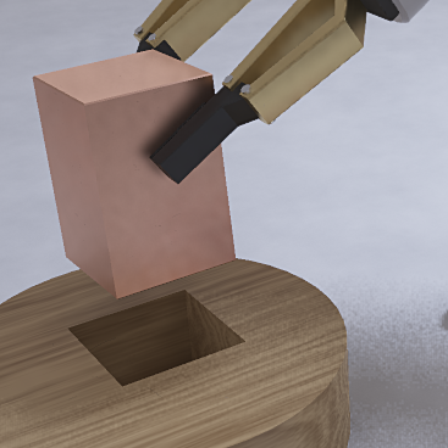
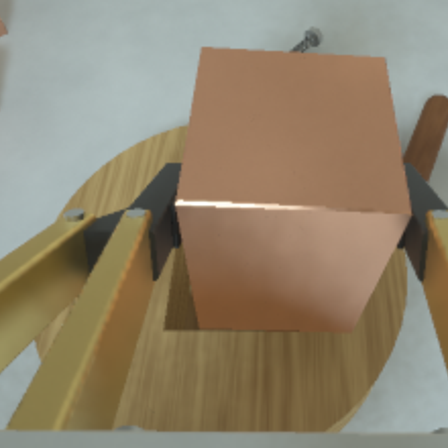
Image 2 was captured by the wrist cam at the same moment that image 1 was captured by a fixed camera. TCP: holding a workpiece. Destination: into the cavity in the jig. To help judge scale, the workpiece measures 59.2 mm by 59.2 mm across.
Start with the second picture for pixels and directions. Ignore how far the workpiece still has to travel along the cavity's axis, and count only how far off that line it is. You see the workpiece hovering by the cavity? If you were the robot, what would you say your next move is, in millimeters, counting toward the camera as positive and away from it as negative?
-13 mm

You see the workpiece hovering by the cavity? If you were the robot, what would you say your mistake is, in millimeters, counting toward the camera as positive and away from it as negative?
+13 mm

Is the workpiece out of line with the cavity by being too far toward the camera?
Yes

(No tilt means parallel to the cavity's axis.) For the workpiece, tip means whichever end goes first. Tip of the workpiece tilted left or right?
Left

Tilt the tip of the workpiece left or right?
Right

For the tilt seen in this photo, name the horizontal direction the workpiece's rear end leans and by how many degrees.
Right, 4°

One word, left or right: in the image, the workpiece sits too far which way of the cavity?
right

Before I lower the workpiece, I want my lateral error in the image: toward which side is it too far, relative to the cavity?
The right.

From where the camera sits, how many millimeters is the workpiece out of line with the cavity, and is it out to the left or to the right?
19 mm, to the right
